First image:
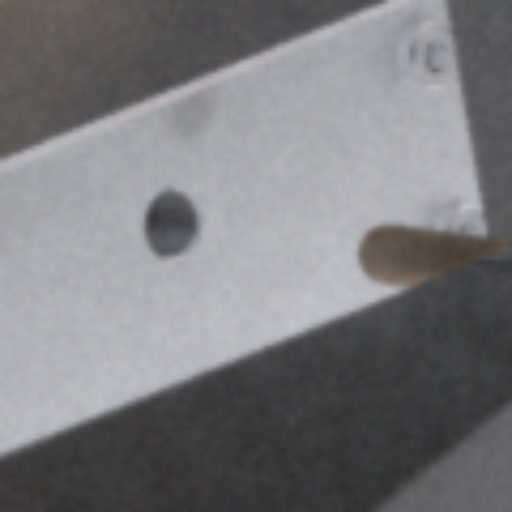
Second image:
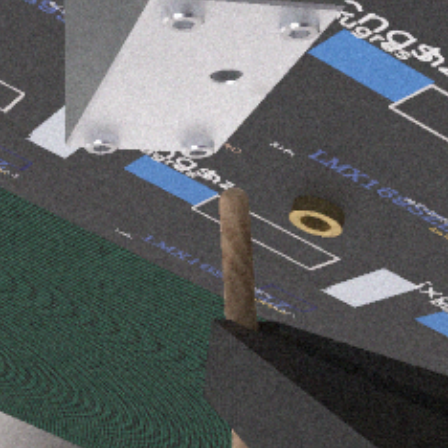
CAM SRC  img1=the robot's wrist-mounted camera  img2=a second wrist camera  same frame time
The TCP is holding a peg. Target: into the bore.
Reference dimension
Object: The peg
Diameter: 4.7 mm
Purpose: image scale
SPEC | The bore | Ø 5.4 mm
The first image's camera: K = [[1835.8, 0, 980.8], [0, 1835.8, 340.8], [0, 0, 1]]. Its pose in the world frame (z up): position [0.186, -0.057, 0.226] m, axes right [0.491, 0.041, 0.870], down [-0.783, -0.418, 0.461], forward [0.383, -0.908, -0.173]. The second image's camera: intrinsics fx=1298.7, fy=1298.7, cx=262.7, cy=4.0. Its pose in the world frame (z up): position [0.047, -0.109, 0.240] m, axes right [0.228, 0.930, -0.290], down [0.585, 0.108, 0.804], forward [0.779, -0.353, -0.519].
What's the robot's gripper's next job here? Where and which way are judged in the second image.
It's lined up and straight, so slide it straight in.

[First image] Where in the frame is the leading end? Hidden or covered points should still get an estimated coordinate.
[365, 251]

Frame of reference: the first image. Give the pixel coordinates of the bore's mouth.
[173, 224]

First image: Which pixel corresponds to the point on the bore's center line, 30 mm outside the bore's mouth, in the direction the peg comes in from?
[485, 269]

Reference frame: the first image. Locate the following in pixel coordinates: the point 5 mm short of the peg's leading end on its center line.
[419, 258]

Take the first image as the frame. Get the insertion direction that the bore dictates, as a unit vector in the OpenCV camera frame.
[-0.92, -0.13, 0.36]

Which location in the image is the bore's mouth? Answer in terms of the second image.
[226, 76]

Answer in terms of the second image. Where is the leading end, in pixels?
[233, 188]

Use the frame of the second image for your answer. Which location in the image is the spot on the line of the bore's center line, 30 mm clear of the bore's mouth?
[237, 257]

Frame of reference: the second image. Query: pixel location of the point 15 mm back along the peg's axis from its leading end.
[239, 283]

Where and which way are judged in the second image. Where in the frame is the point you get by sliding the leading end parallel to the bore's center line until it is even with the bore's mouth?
[226, 77]

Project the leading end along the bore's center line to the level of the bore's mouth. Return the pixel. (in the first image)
[175, 223]

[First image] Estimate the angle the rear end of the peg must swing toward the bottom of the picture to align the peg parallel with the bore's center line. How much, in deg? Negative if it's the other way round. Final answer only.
0

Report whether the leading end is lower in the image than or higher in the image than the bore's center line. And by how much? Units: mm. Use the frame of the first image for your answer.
0.1 mm higher
